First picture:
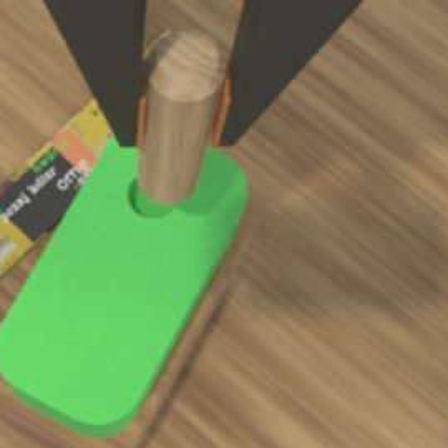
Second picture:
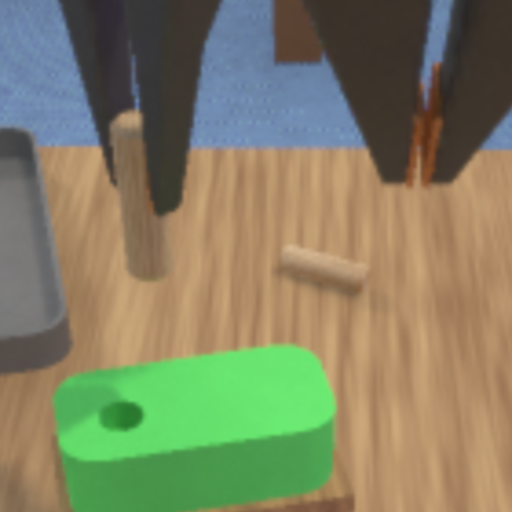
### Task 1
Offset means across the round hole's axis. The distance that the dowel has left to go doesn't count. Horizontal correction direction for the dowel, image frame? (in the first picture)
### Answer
left
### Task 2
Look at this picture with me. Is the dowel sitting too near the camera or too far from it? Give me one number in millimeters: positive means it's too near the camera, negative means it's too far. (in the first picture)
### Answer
+14 mm
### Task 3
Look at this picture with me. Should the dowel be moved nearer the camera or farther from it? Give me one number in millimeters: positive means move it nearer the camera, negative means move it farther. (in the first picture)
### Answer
-14 mm
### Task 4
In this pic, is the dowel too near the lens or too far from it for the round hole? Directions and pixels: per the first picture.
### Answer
Too near
